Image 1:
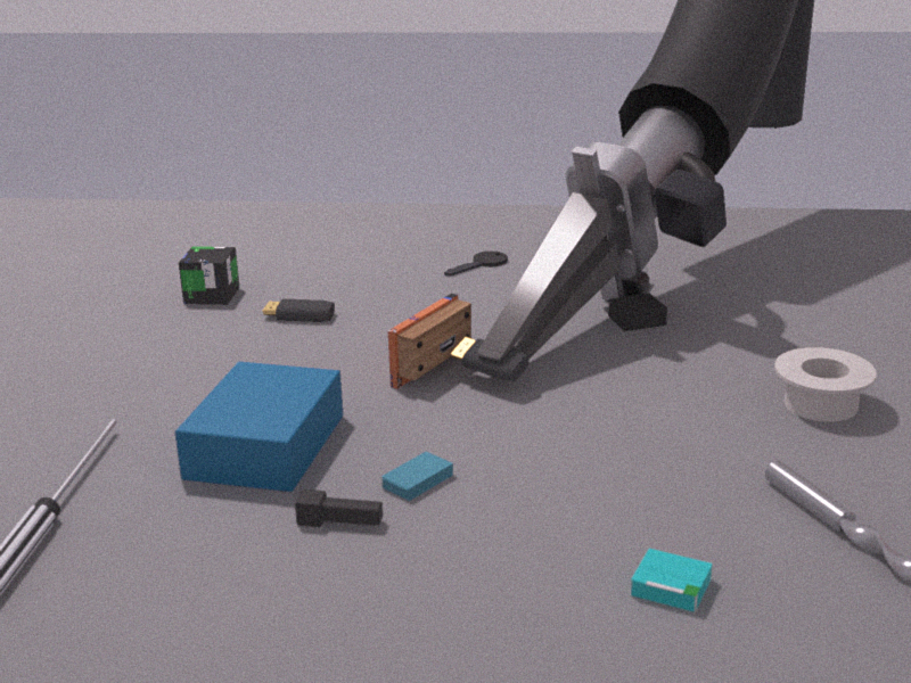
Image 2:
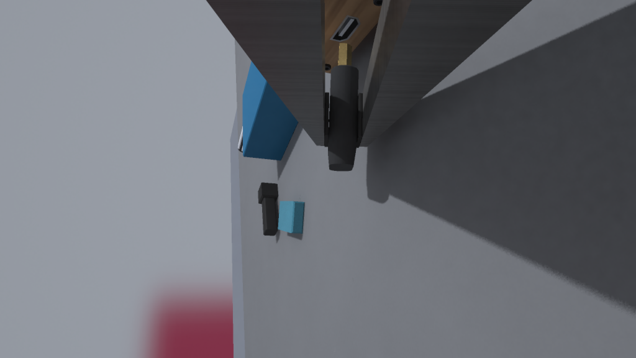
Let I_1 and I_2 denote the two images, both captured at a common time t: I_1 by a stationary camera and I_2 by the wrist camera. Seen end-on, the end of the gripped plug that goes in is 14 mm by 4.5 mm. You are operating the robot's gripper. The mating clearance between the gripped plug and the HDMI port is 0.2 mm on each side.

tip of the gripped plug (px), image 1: (459, 348)
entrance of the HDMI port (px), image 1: (447, 344)
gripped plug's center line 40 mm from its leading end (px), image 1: (516, 367)
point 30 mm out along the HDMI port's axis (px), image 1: (492, 356)
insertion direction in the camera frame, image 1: [-0.83, -0.22, 0.51]
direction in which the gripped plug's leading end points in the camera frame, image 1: [-0.78, -0.25, 0.57]
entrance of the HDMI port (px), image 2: (346, 29)
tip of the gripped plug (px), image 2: (345, 51)
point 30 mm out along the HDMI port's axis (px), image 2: (346, 106)
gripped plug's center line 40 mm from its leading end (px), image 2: (341, 160)
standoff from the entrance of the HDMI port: 8.3 mm
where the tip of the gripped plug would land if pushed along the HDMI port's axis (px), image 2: (345, 31)
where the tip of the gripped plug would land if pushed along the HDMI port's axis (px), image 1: (446, 345)

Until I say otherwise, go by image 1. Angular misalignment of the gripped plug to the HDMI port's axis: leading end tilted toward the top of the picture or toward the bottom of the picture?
up

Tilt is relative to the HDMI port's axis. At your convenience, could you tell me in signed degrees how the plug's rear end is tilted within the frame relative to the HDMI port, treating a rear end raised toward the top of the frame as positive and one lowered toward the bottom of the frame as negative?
-3°

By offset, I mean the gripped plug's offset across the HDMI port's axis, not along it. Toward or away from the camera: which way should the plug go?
Away from the camera

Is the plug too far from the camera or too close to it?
Too close to the camera, by 0.9 mm.

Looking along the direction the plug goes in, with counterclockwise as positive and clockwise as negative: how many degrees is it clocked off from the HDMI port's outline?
21°

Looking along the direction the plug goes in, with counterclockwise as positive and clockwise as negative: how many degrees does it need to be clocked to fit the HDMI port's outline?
-21°

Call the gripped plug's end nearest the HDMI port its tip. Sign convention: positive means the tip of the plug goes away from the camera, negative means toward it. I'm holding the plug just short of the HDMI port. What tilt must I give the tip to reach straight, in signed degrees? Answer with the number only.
-5
